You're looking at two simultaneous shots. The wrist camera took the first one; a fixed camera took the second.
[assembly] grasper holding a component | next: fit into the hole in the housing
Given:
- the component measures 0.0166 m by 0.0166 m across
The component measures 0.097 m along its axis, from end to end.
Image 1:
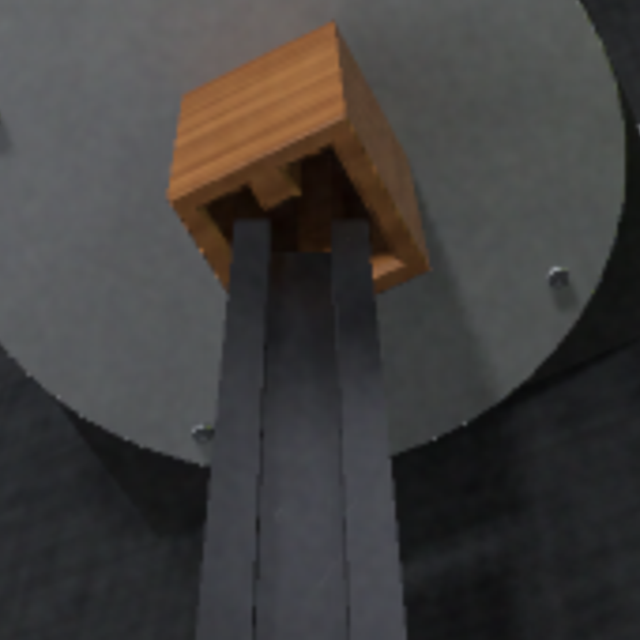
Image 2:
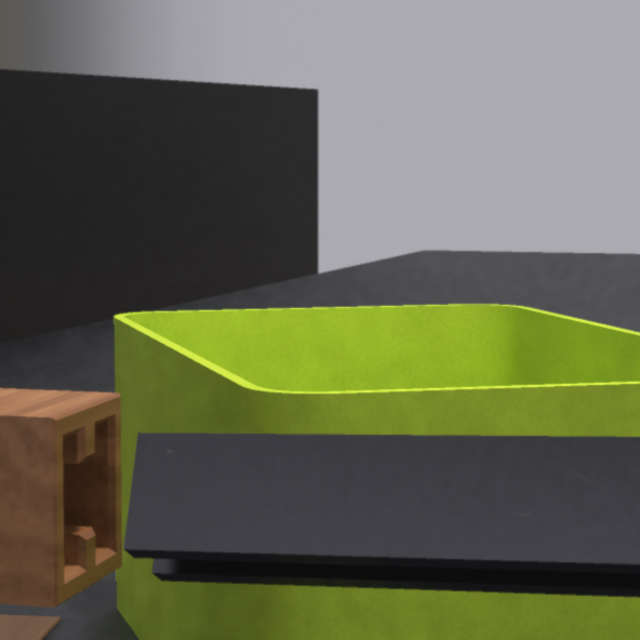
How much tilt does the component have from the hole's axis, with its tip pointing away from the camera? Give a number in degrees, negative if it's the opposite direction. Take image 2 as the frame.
+1
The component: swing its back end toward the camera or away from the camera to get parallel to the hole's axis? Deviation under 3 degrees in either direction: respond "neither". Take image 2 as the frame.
neither
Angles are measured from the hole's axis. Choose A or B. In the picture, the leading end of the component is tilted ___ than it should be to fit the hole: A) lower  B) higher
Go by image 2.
A
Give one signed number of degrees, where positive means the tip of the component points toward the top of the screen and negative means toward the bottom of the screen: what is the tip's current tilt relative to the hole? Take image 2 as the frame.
-2
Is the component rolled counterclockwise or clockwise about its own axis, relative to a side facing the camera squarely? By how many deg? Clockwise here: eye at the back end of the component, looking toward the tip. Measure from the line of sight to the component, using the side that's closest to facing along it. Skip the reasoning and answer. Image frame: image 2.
Clockwise, 16 degrees
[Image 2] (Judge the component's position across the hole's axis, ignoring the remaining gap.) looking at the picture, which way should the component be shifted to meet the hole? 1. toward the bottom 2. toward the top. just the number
2
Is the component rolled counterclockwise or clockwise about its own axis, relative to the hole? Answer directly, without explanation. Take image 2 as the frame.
Clockwise
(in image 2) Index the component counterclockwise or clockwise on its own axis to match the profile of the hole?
Counterclockwise
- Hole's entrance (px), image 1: (301, 236)
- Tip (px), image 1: (301, 279)
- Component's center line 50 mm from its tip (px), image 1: (301, 525)
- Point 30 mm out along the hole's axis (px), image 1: (306, 361)
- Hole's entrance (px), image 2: (90, 496)
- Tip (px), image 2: (149, 508)
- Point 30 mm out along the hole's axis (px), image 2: (294, 508)
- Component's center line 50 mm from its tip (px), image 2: (506, 515)
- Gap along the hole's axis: 9 mm
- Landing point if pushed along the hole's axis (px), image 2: (88, 504)
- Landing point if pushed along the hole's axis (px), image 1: (299, 244)
